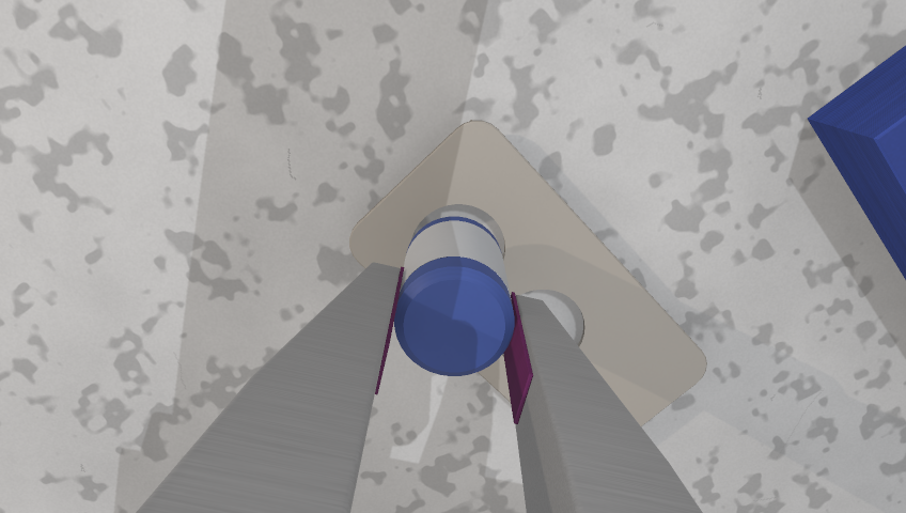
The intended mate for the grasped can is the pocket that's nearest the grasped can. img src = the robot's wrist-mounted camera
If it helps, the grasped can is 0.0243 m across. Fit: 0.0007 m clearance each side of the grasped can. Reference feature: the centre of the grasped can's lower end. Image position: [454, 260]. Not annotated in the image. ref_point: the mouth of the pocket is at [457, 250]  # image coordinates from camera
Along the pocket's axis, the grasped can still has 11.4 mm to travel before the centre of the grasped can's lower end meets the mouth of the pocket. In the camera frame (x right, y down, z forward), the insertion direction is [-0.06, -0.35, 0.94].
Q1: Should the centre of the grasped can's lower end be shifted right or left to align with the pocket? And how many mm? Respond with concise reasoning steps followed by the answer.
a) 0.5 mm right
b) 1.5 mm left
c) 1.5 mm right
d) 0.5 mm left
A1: Leading end at [454, 260], pocket at [457, 250]
Gap along the axis ≈ 11.4 mm
Pushed straight in, it lands at [451, 245]
Its miss has a component of 5.4 px left
Scale that way ≈ 3.72 px/mm
Offset = 5.4 / 3.72 = 1.5 mm
=> c
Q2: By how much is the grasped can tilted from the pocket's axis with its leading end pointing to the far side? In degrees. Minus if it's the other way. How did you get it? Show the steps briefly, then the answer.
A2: If it were straight, the grasped can would be seen about 21° from end-on
It's seen about 19° from end-on
Its rear end leans 21 - 19 = 2° to the near side, so its leading end points to the far side
=> 2
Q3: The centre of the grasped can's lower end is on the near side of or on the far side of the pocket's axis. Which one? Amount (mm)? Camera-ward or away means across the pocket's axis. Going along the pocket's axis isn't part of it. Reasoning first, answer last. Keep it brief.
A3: Leading end at [454, 260], pocket at [457, 250]
Gap along the axis ≈ 11.4 mm
Pushed straight in, it lands at [451, 245]
Its miss has a component of 5.8 px to the near side
Scale that way ≈ 3.5 px/mm
Offset = 5.8 / 3.5 = 1.7 mm
=> 1.7 mm to the near side
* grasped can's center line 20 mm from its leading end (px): [454, 289]
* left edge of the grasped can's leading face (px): [414, 266]
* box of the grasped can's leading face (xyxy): [414, 222, 493, 297]
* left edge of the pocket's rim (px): [411, 258]
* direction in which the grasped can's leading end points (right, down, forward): [0.00, -0.33, 0.94]
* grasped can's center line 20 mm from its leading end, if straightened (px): [459, 291]
